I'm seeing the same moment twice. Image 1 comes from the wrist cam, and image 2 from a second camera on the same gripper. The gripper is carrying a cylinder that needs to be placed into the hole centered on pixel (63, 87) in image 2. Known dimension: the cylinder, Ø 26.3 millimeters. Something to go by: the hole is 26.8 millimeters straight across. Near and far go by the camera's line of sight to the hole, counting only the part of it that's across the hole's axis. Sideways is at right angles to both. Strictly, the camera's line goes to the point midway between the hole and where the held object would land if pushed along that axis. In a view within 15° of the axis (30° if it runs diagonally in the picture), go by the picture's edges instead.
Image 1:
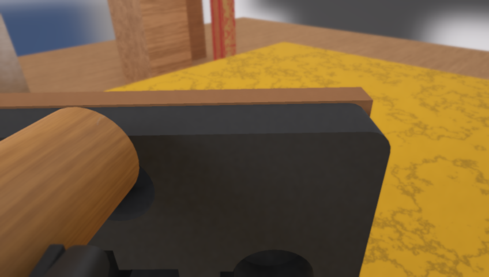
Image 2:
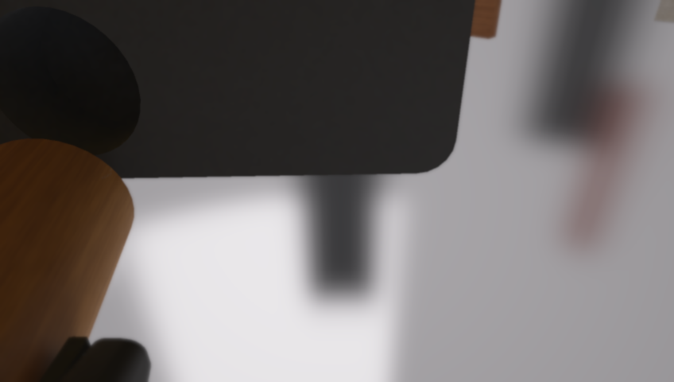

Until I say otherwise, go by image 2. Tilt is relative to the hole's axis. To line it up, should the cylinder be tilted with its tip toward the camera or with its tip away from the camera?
Tilt it 6° with its tip toward the camera.

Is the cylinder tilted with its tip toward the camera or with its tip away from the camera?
It's tilted 6° with its tip away from the camera.

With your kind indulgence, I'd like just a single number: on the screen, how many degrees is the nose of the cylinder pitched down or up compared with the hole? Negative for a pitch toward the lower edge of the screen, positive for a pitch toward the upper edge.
+7°

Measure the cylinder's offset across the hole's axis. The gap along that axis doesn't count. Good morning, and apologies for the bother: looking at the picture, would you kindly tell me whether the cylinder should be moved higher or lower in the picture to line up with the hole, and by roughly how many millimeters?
Higher, by 14.0 mm

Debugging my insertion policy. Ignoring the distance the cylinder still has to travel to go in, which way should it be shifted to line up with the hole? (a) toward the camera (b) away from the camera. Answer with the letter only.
a
